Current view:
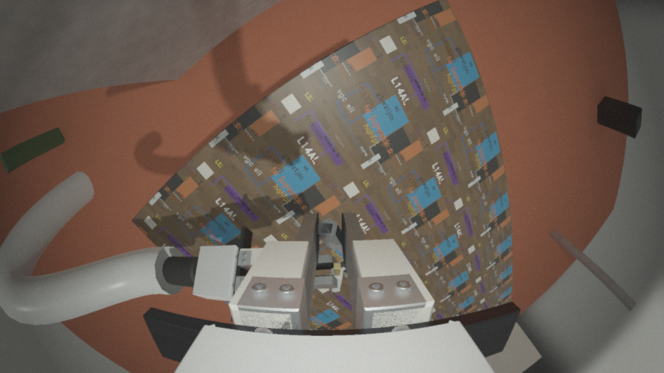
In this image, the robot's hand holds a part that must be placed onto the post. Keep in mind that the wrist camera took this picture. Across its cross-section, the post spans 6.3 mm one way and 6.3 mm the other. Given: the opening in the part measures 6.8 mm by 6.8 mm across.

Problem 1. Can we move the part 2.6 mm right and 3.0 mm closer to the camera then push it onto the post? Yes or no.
No. Swing the part's back end 13° right, pivoting on its leading end. Roll it 13° counterclockwise, as seen from its back end. Then make that move, and guide it straight on.
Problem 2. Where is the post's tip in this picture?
[337, 266]
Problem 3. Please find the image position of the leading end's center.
[335, 241]
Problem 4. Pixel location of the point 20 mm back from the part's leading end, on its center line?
[328, 230]
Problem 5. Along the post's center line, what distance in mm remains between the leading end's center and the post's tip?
Hard to tell from this far: probably 49 to 73 mm. A closer look would settle it.
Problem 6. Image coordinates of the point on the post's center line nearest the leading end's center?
[338, 245]
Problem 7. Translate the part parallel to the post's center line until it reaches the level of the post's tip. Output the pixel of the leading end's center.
[334, 263]
